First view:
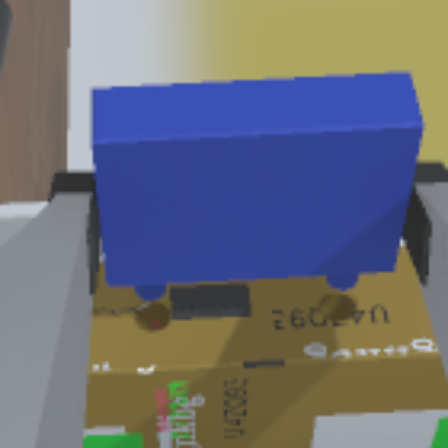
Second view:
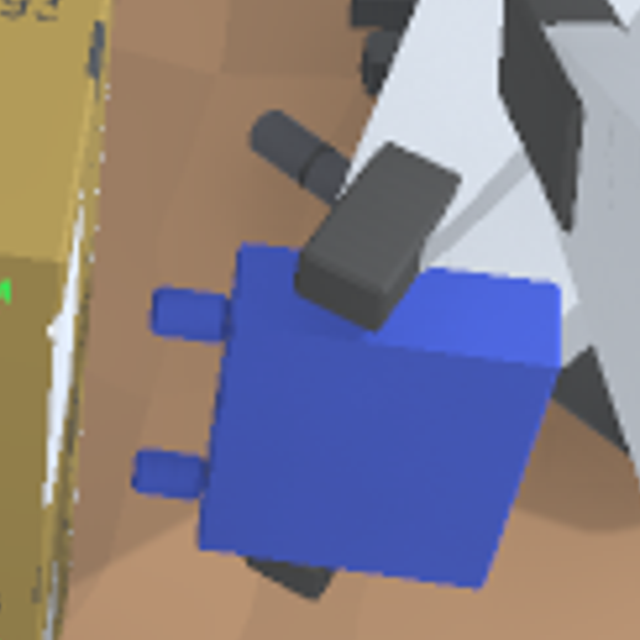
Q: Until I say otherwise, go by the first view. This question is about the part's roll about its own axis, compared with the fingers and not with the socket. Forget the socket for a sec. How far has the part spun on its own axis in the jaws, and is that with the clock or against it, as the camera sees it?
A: 2 degrees against the clock
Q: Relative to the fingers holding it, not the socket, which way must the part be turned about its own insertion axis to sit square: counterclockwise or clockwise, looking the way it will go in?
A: Clockwise
